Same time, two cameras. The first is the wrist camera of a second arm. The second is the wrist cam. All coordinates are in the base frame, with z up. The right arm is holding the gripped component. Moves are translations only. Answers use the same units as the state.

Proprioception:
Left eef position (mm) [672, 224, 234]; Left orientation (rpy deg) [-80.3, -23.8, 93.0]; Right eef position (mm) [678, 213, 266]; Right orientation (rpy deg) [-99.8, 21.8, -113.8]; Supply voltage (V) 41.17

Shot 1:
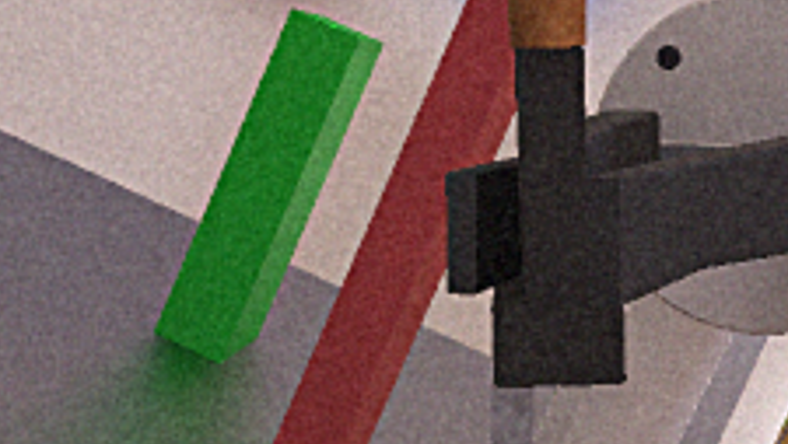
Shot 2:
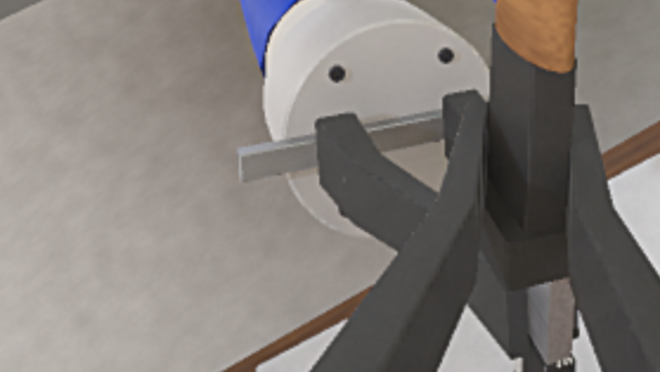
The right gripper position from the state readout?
[678, 213, 266]
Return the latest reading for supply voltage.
41.17 V
